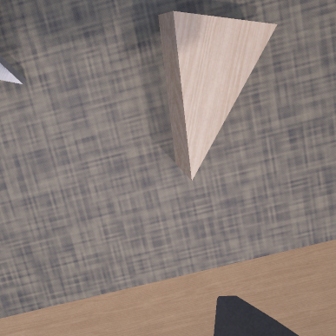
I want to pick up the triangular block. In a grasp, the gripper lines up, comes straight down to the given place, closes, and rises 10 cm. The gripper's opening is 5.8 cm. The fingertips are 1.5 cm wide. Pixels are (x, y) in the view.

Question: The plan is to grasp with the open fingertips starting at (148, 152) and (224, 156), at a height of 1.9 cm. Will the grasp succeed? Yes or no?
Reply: Yes
